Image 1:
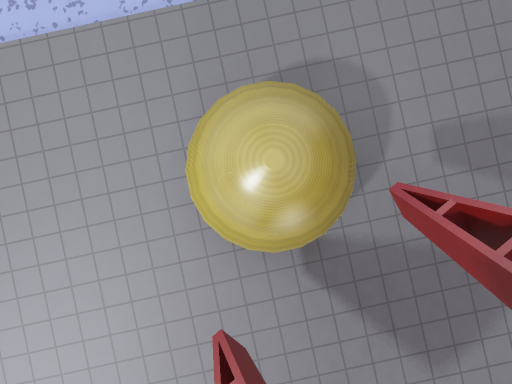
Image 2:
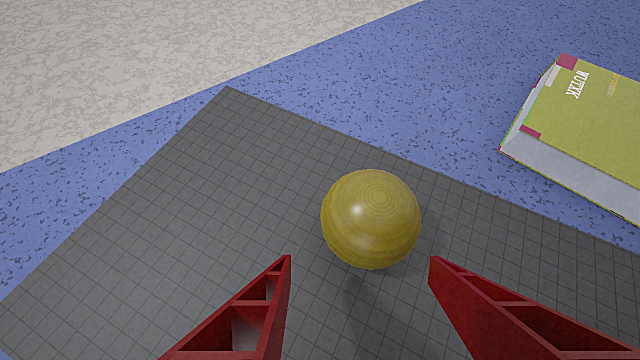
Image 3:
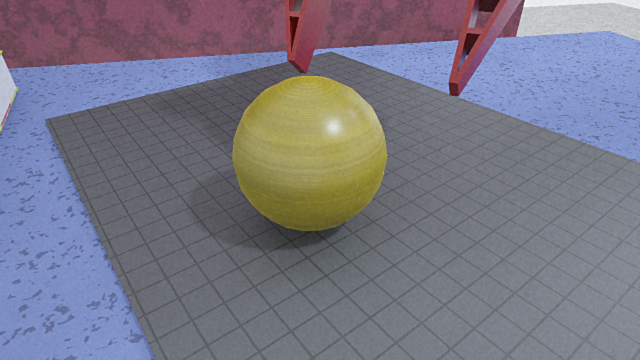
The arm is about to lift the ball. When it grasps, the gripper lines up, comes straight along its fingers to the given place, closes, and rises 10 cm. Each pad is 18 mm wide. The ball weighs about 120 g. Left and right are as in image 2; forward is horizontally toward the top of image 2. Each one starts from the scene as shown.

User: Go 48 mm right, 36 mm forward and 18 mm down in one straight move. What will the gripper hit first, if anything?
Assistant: The ball

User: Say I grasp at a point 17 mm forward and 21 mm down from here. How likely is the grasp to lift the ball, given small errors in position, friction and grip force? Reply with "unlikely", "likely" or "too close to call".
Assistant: unlikely

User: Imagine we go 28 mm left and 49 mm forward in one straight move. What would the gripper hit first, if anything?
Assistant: The ball
